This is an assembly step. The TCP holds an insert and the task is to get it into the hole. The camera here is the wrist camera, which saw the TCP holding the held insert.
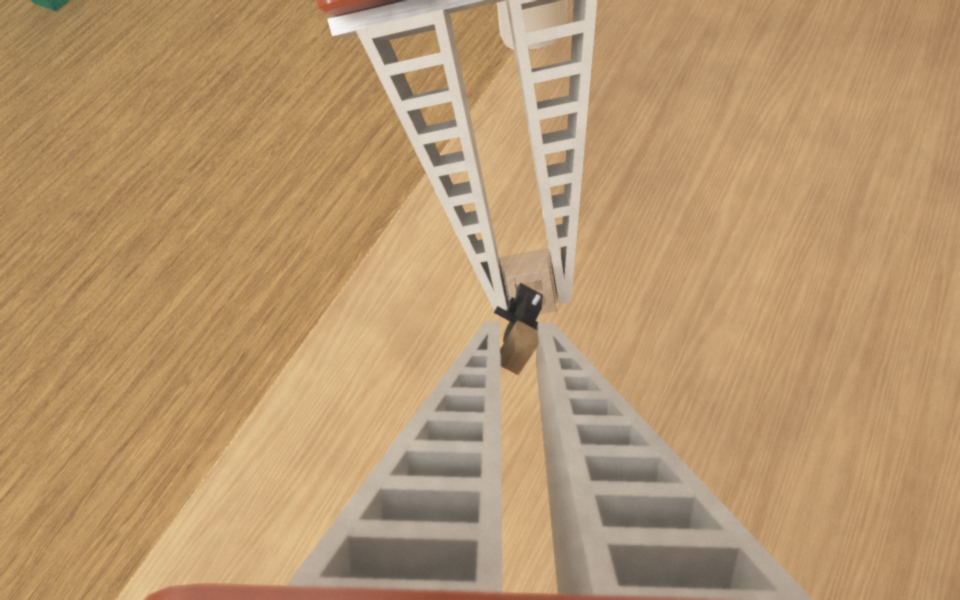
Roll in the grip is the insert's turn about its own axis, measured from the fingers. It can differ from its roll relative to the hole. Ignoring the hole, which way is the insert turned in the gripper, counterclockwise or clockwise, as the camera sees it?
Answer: It's turned clockwise in the gripper.
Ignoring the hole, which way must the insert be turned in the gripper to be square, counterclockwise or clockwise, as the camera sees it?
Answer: It must be turned counterclockwise in the gripper.
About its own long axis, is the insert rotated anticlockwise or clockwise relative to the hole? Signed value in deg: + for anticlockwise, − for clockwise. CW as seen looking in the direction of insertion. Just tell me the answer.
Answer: -39.6
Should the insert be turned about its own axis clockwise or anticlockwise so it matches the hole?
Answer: anticlockwise
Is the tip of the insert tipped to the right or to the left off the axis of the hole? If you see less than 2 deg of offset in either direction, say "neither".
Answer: right
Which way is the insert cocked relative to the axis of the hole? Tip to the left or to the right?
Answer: right
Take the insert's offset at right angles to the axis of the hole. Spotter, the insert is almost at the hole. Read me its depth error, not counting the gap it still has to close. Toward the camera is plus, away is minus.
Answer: +3 mm
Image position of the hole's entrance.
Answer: (530, 295)
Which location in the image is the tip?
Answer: (525, 298)
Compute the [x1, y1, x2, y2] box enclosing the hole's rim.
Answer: [515, 280, 545, 309]
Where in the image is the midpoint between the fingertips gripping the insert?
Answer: (518, 342)
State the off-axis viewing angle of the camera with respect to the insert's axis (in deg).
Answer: 21.8 deg
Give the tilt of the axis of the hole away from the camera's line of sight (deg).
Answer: 20.4 deg
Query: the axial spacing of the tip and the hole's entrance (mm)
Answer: 10 mm
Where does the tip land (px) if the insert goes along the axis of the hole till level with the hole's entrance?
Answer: (524, 289)
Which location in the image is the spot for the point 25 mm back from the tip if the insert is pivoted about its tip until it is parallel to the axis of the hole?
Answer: (528, 325)
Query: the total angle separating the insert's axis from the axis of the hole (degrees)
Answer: 5.4 deg
